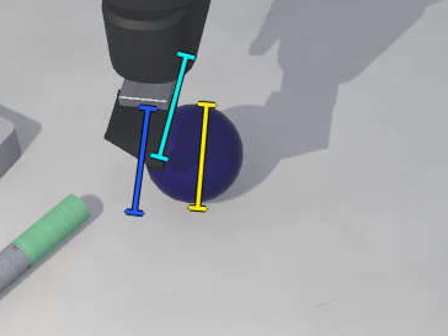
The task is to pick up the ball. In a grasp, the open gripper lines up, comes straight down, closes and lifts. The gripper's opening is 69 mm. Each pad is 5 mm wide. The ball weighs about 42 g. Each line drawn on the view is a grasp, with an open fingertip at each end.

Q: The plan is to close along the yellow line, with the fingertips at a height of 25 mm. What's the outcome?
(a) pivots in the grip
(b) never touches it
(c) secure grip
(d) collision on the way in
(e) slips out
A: c
